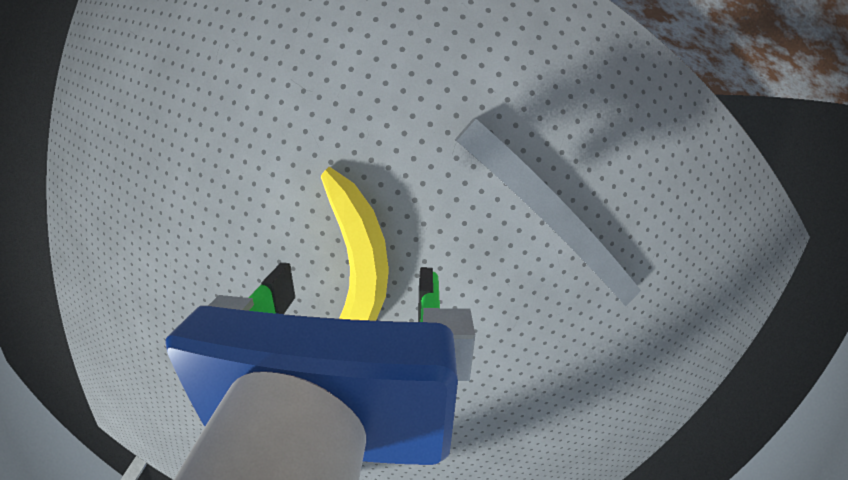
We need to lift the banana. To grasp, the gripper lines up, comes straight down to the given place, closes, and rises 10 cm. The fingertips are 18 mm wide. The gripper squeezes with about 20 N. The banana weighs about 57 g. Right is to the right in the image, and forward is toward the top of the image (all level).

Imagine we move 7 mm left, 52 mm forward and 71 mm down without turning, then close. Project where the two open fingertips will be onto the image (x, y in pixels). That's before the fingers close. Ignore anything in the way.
[314, 163] and [411, 162]

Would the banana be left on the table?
Yes.

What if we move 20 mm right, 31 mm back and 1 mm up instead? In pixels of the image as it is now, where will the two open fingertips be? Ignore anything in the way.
[335, 332] and [457, 337]

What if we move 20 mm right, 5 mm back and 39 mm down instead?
[347, 261] and [455, 263]

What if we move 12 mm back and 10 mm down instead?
[302, 292] and [420, 297]

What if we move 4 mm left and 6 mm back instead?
[288, 290] and [411, 296]

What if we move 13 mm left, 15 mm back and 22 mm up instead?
[259, 325] and [389, 335]

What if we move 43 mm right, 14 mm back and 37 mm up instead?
[361, 352] and [518, 354]
